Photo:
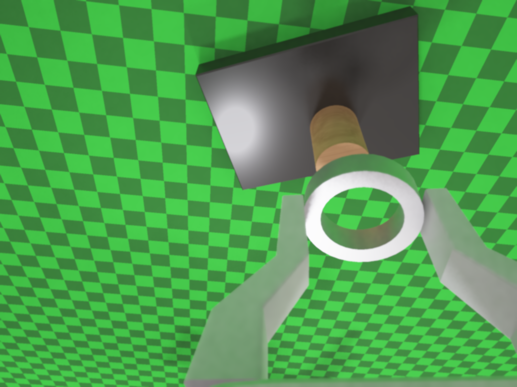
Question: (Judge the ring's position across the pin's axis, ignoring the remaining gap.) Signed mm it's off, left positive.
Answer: -2.2 mm
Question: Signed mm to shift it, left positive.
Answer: 2.2 mm
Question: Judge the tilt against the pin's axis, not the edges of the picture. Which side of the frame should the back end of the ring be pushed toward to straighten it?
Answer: Right
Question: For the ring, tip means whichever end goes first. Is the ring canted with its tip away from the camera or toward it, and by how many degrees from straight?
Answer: Tip away from the camera, 7°
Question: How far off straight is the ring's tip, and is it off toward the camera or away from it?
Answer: 7°, away from the camera
